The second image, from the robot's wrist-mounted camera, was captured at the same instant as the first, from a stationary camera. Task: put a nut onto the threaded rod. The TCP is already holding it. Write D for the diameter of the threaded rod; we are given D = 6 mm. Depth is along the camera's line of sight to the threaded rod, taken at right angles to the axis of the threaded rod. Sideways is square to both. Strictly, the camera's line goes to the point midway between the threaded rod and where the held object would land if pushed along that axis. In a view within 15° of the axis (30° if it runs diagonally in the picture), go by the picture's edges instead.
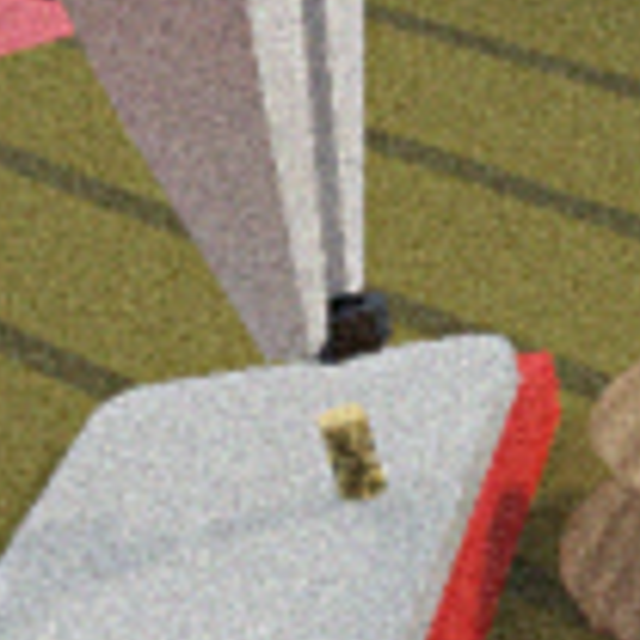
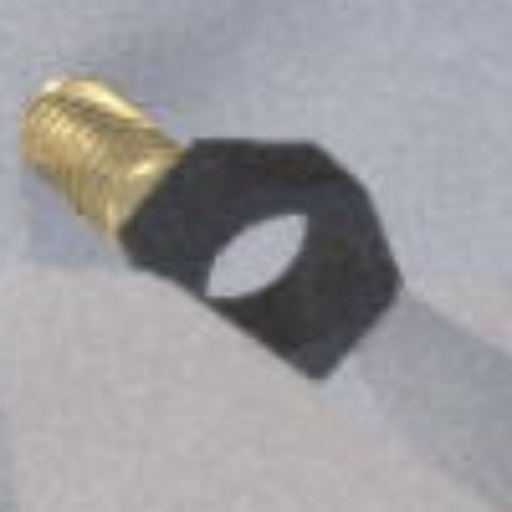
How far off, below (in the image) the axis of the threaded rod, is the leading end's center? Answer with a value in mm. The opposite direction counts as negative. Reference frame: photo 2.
-1.4
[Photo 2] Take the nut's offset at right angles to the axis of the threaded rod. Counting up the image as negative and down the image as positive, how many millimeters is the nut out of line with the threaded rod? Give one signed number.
-1.4 mm
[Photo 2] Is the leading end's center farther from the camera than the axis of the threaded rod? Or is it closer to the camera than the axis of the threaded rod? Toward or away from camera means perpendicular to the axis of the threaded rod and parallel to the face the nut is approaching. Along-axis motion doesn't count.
closer
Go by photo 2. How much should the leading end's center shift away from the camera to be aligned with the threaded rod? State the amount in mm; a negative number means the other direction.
2.4
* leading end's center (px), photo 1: [347, 350]
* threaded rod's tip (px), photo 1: [340, 414]
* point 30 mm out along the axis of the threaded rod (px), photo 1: [267, 161]
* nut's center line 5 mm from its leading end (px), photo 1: [337, 307]
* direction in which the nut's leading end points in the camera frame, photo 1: [0.19, 0.87, 0.46]
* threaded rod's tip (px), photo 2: [164, 212]
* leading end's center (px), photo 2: [231, 232]
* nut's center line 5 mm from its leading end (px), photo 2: [282, 283]
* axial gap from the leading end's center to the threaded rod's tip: 7.0 mm
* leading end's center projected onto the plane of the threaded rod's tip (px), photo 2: [155, 164]
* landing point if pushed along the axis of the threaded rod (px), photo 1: [364, 407]
